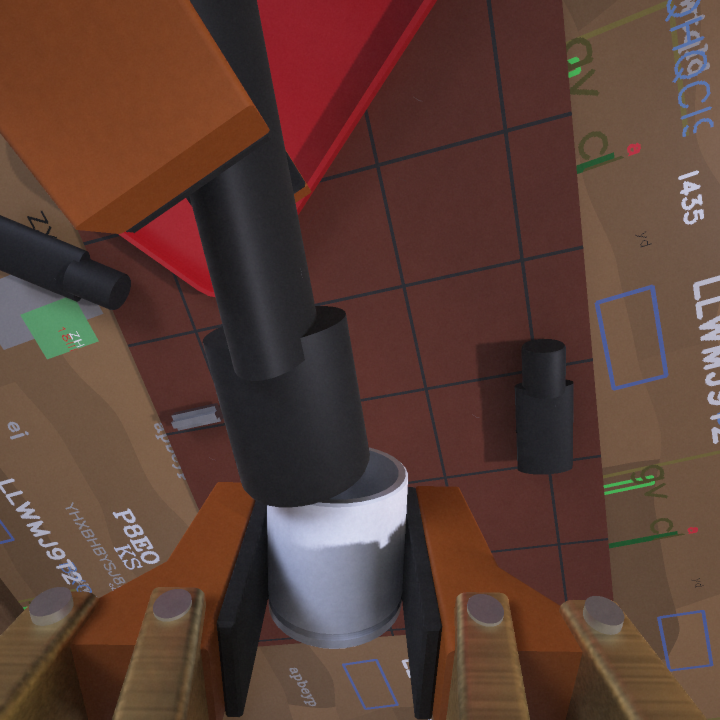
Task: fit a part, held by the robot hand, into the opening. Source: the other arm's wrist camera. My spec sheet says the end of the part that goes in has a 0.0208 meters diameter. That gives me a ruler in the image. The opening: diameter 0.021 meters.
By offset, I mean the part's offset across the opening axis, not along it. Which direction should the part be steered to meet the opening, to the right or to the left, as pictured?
It should be steered to the right.
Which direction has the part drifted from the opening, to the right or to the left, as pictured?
It has drifted to the left.
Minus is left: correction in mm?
5 mm
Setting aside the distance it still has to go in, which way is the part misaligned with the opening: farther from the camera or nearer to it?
Nearer
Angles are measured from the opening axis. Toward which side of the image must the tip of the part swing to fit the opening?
Left
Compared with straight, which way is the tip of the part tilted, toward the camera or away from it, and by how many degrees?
Away from the camera, 6.2°
